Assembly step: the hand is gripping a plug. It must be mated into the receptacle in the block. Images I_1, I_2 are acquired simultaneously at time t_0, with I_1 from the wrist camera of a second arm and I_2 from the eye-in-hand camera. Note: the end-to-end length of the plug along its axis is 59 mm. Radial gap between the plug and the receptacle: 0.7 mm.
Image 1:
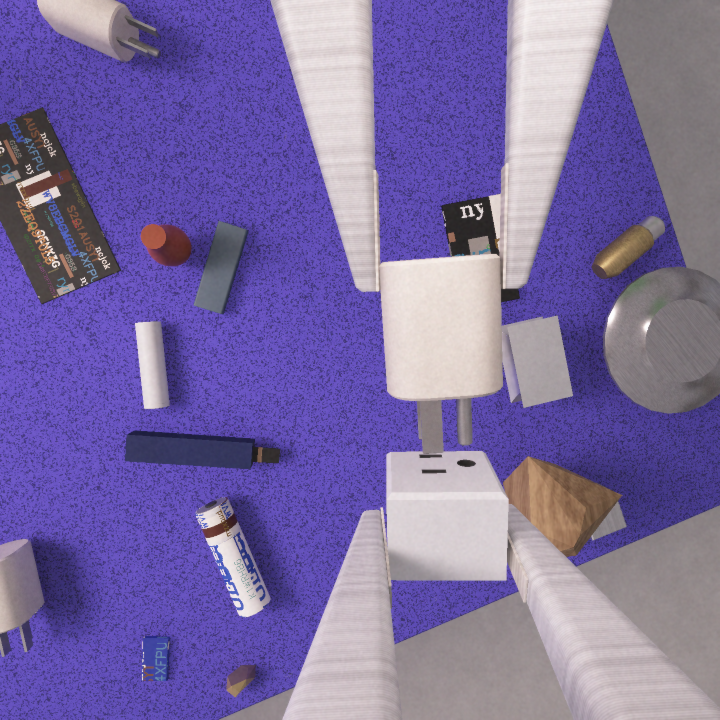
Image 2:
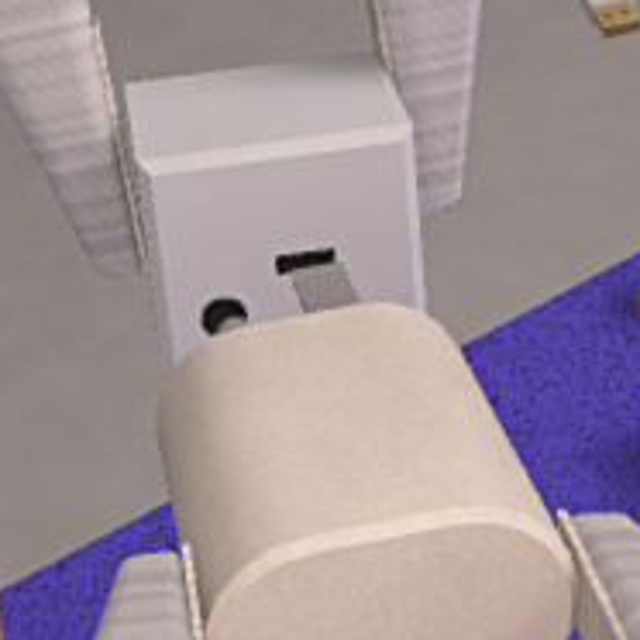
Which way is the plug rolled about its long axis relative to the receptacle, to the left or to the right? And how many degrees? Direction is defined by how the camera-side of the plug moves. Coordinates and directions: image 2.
2 deg left

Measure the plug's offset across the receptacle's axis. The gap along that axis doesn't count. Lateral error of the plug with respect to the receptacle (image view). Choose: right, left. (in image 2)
Right

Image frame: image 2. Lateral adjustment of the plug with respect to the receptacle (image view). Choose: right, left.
Left

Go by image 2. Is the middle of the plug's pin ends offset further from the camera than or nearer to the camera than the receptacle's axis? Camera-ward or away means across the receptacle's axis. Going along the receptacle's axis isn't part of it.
nearer
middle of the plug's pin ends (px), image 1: (446, 444)
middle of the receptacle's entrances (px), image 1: (448, 463)
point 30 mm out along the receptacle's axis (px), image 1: (448, 373)
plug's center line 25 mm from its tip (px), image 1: (443, 368)
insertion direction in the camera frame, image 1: [0.03, 0.98, 0.20]
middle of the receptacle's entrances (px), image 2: (270, 311)
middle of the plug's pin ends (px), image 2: (281, 323)
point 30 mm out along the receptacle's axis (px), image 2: (305, 443)
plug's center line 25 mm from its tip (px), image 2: (322, 435)
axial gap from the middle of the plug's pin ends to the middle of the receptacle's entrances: 7.3 mm
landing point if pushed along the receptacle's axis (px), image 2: (273, 294)
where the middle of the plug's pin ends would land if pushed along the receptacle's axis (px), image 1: (446, 466)

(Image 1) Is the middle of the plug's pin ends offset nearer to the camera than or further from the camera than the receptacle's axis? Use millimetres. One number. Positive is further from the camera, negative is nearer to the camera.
-2.4

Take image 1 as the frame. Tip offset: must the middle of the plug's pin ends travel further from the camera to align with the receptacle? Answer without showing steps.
yes
